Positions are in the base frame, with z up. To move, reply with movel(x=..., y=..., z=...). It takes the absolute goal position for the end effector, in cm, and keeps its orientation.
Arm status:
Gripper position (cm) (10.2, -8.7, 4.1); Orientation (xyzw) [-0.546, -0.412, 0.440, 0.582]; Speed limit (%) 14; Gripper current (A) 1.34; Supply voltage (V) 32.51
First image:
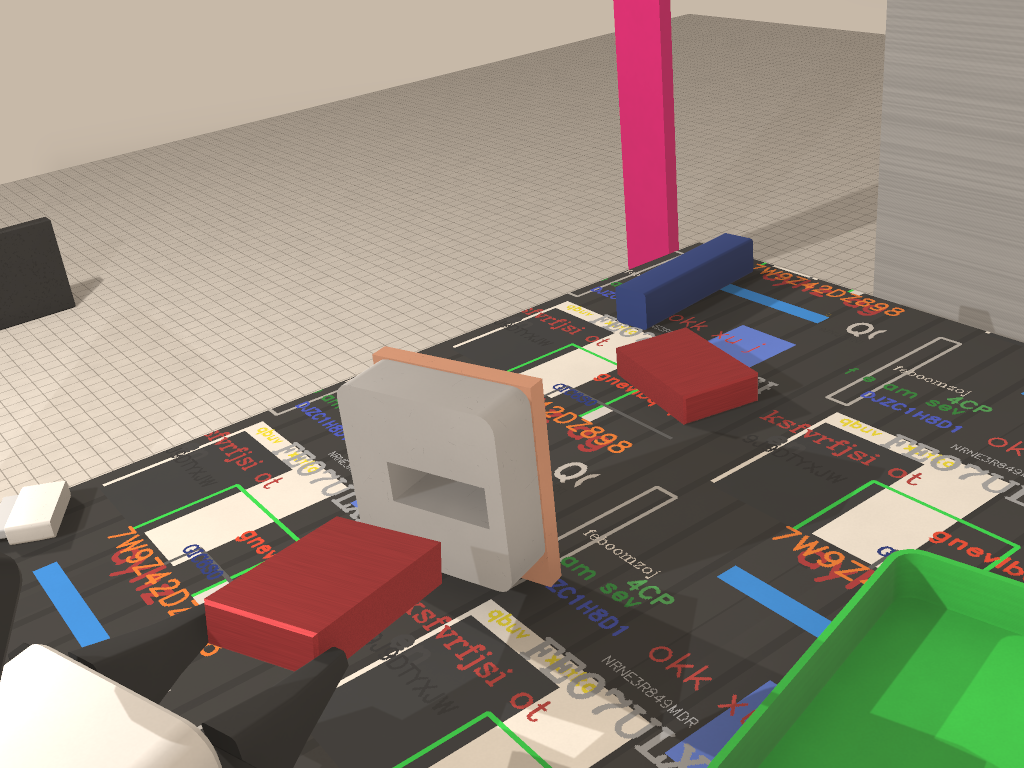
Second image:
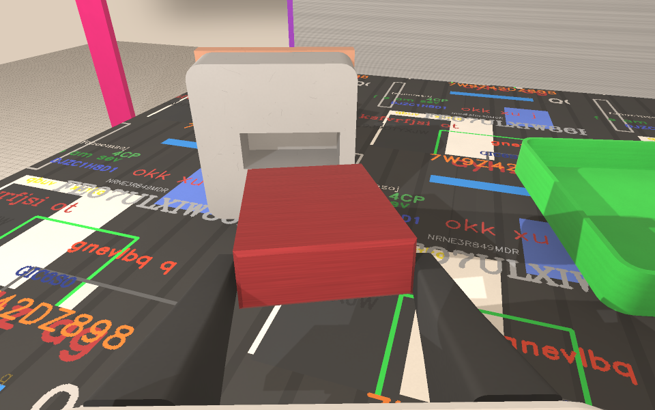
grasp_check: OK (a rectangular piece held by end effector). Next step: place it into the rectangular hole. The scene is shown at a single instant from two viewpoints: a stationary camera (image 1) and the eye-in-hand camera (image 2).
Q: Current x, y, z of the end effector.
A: (10.2, -8.7, 4.1)
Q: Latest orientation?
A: [-0.546, -0.412, 0.440, 0.582]
